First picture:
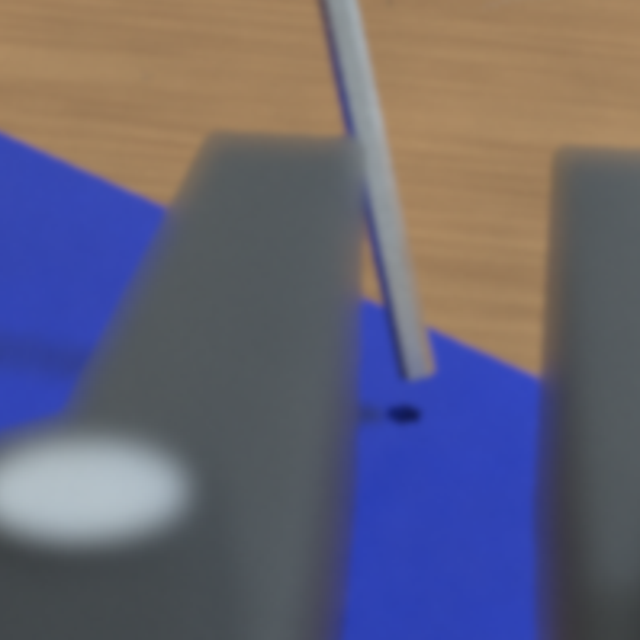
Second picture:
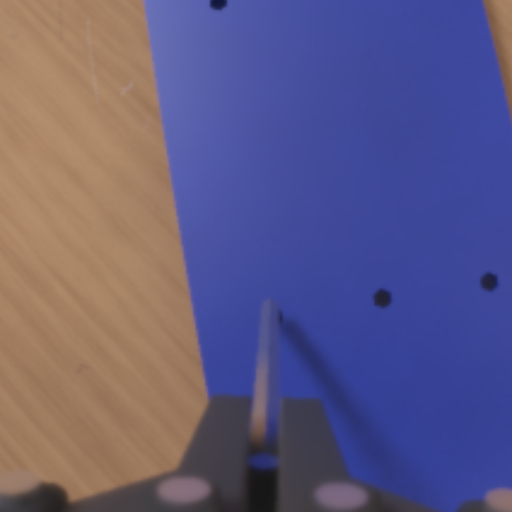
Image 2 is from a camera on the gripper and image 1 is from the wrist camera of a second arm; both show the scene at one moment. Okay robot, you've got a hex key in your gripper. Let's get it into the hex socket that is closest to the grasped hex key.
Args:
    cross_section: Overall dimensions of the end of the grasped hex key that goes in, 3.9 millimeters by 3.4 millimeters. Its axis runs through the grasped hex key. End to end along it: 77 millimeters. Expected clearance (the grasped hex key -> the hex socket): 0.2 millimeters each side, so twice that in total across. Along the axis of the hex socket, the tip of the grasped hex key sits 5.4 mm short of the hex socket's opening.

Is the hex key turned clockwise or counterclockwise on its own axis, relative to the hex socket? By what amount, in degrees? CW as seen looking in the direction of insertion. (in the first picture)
Can't tell exactly from this view: somewhere between 38° clockwise and 8° clockwise. I'd look again from closer, or from another side.
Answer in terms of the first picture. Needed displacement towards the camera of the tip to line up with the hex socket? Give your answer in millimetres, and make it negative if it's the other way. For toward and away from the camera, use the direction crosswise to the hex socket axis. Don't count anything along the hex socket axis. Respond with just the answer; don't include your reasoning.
-1.1
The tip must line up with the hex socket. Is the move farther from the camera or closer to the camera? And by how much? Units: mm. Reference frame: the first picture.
Farther, 1.1 mm
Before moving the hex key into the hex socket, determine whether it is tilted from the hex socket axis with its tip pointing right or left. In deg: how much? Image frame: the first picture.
Right, 14°
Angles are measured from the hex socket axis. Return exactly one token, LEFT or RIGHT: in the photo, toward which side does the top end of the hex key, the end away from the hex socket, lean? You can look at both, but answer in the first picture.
LEFT
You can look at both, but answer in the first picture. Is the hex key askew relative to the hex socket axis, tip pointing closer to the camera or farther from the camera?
Closer
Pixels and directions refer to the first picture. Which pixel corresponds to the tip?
(417, 376)
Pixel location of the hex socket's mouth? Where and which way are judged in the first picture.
(403, 414)
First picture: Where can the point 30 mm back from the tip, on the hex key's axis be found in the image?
(359, 103)
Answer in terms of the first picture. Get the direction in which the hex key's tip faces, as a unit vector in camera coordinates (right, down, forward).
[0.19, 0.94, 0.29]
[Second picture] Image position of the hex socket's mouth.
(273, 317)
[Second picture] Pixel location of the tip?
(270, 307)
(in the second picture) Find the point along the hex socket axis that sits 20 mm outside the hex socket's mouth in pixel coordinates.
(267, 311)
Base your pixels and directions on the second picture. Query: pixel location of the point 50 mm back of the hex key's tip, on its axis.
(266, 397)
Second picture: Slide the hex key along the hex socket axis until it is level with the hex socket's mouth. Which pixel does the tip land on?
(271, 308)
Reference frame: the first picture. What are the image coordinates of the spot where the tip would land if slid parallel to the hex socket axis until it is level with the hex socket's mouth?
(415, 420)
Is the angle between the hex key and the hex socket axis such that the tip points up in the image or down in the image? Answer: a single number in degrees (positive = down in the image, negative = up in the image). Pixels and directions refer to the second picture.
-19
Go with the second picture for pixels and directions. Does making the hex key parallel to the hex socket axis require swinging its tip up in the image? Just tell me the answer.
No
